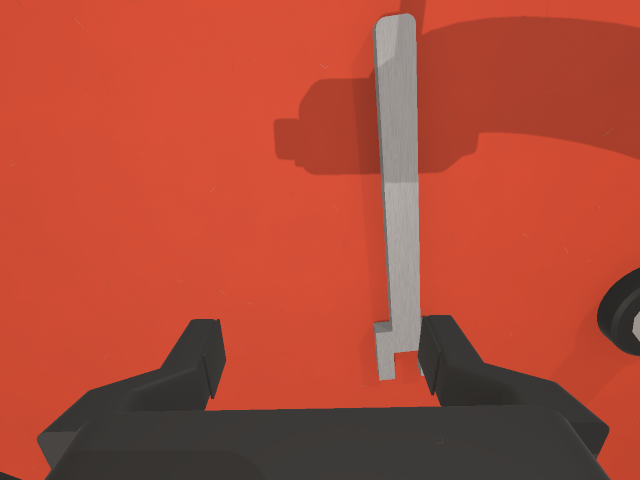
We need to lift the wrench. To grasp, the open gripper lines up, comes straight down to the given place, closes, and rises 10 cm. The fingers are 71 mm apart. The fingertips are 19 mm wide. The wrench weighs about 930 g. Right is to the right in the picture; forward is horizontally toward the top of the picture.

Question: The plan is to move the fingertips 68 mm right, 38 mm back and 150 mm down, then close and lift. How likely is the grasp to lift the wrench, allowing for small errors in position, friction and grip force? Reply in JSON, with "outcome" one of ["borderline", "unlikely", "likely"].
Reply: {"outcome": "borderline"}
